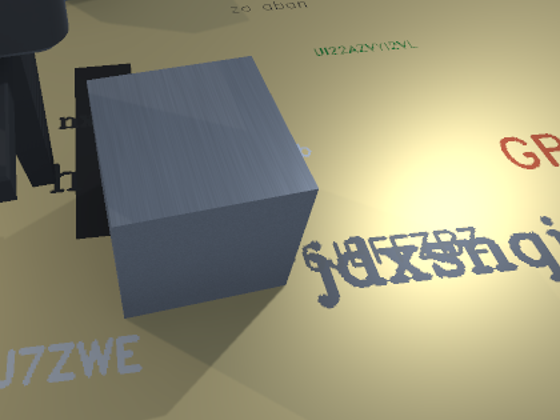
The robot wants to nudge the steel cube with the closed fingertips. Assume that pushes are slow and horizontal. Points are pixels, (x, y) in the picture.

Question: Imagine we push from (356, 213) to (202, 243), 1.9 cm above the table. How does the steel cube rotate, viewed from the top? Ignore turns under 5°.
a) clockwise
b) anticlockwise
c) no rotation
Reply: a

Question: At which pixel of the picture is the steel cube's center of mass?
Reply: (188, 185)

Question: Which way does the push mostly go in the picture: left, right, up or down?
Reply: left
